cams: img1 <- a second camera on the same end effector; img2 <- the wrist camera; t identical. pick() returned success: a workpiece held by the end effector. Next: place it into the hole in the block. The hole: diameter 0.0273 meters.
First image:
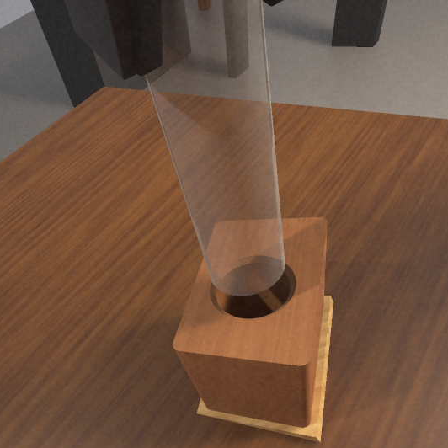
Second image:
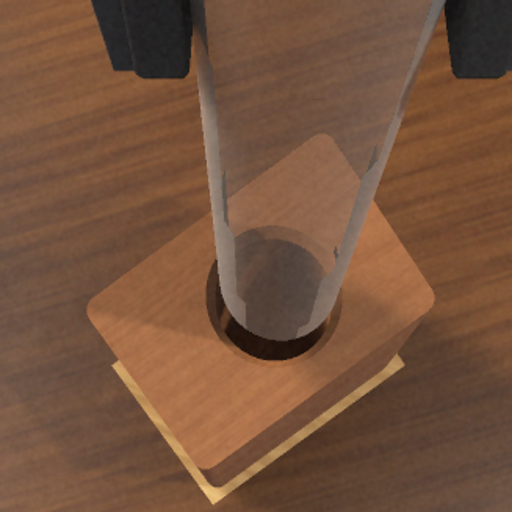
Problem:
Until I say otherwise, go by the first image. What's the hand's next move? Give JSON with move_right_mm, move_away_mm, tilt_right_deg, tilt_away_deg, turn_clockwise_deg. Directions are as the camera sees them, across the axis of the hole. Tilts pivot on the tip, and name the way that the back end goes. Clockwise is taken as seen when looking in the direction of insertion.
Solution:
{"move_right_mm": 0.5, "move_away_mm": 0.6, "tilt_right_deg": 0, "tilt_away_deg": 0, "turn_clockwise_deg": 0}
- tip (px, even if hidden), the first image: [246, 269]
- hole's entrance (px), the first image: [251, 285]
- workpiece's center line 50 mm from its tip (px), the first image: [217, 125]
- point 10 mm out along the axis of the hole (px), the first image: [247, 266]
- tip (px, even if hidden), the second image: [279, 280]
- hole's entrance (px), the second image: [274, 297]
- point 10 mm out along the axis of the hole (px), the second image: [276, 279]
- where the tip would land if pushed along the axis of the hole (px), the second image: [277, 296]
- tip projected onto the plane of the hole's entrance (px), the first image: [250, 287]
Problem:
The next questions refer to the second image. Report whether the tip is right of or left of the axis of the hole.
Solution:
right
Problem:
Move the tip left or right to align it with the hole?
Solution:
left
